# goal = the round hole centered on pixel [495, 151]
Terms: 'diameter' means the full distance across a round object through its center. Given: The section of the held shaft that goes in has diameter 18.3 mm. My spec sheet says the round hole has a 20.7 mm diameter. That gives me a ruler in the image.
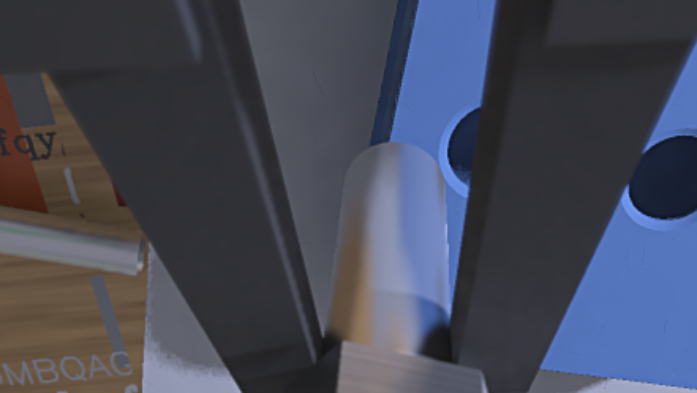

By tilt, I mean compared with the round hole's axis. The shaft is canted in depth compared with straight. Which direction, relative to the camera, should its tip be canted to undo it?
Away from the camera
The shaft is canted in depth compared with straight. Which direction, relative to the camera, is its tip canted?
Toward the camera
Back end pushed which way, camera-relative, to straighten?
Toward the camera.
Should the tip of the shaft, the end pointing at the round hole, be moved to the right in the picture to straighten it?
No
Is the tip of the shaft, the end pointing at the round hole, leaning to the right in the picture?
Yes
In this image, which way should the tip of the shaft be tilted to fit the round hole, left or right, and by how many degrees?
Left, 6 degrees
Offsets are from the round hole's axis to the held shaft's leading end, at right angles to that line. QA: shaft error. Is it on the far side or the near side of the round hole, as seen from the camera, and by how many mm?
Near side, 14 mm
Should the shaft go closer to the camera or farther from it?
Farther
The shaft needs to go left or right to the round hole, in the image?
Right
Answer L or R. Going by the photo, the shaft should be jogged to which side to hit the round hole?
R
